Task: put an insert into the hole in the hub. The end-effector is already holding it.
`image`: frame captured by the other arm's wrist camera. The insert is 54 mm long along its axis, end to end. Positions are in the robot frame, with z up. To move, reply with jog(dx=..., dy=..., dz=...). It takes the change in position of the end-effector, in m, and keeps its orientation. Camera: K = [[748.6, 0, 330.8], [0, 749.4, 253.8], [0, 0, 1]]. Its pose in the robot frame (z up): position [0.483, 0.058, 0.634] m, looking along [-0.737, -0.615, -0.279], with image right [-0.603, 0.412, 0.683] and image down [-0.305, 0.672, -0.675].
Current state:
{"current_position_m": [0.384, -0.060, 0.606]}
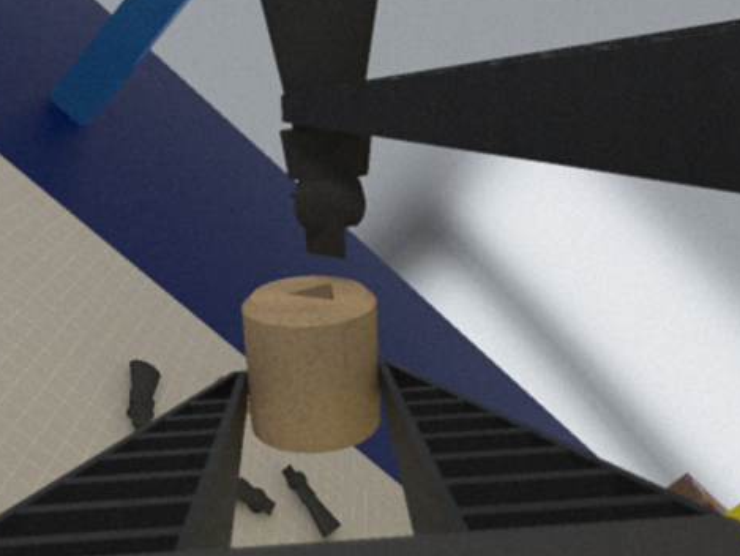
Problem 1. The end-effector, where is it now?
[0.384, -0.060, 0.606]
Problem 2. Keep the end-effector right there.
jog(dx=0.000, dy=0.000, dz=0.000)
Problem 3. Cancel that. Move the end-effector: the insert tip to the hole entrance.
jog(dx=0.002, dy=0.006, dz=-0.007)
